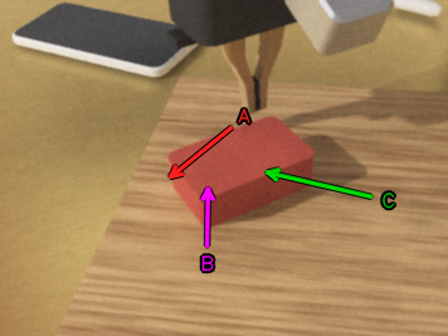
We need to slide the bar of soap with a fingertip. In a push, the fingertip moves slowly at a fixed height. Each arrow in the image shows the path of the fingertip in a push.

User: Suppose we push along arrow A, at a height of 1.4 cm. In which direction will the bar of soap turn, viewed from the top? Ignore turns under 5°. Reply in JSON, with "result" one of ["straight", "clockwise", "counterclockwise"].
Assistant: {"result": "counterclockwise"}
